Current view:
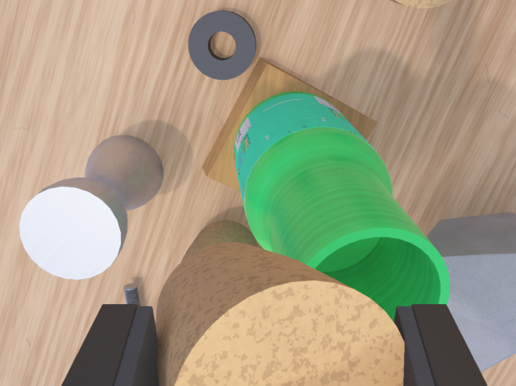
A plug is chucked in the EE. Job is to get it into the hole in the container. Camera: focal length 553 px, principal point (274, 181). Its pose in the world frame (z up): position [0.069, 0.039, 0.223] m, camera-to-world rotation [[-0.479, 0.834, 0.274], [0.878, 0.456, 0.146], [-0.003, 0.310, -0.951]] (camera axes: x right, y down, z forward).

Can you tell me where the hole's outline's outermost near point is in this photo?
(355, 241)
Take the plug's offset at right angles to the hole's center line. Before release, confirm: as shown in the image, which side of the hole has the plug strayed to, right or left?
Left
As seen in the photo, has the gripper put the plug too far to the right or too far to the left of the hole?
It has put it too far to the left.
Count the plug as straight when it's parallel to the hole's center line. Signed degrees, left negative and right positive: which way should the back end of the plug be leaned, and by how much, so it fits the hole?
-15°
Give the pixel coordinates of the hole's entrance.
(371, 301)
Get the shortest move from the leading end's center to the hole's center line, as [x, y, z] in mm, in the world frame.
[-9.9, 32.4, -5.3]
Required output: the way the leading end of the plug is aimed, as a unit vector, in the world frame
[0.32, -0.20, -0.93]
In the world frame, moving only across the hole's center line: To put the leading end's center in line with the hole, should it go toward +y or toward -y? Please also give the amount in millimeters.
32.4 mm +y
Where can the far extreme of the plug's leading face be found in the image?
(251, 369)
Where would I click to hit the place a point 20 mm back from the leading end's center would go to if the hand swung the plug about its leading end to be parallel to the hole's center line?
(234, 380)
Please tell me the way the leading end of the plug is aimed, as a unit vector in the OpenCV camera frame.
[-0.32, -0.11, 0.94]
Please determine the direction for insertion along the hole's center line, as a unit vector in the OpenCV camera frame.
[-0.14, -0.38, 0.91]
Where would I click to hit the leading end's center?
(226, 310)
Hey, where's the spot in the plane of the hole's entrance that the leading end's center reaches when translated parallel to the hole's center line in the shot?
(224, 285)
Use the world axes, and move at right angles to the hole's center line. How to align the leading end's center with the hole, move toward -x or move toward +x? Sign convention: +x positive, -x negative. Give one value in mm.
-9.9
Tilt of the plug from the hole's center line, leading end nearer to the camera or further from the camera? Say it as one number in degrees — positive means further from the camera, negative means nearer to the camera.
+12
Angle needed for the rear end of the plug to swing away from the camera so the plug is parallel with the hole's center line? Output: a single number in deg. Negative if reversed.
+12
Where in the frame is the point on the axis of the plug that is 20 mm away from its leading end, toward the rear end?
(255, 349)
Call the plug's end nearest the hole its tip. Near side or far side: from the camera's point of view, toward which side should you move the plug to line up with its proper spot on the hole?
Far side
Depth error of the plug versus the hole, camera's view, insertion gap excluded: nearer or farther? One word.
nearer
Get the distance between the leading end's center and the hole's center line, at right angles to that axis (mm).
34.3
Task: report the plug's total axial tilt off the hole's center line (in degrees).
19
